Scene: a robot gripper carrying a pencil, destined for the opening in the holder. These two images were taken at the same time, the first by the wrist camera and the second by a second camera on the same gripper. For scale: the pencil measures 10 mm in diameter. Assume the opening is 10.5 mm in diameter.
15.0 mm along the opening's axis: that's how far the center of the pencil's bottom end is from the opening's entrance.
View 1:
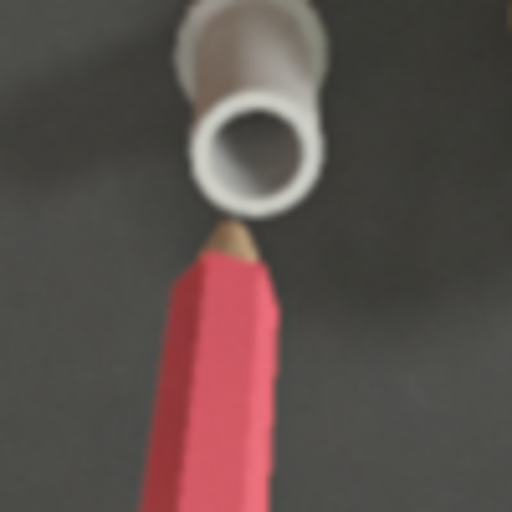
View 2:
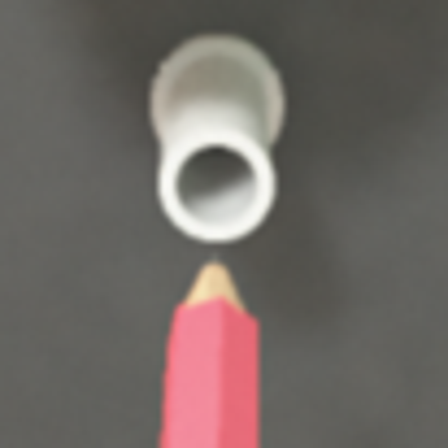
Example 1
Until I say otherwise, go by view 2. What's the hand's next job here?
Tilt the pencil's rear end 3 deg closer to the camera, pivoting on its leading end. Shift the pencil 2.8 mm closer to the camera. Then push it straight in.
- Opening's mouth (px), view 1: (256, 154)
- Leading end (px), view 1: (232, 216)
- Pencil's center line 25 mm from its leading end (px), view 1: (221, 337)
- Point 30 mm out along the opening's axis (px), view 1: (263, 288)
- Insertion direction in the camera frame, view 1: [0.00, -0.67, 0.75]
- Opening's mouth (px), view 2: (216, 185)
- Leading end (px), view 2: (215, 259)
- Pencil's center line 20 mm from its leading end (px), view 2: (212, 348)
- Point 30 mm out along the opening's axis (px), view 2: (215, 294)
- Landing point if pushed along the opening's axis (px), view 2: (216, 207)
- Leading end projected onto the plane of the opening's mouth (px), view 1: (231, 153)

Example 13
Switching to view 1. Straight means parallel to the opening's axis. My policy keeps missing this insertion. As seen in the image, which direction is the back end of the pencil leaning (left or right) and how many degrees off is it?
Left, 3 degrees

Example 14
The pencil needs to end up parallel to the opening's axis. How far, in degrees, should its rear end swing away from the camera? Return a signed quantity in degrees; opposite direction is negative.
1
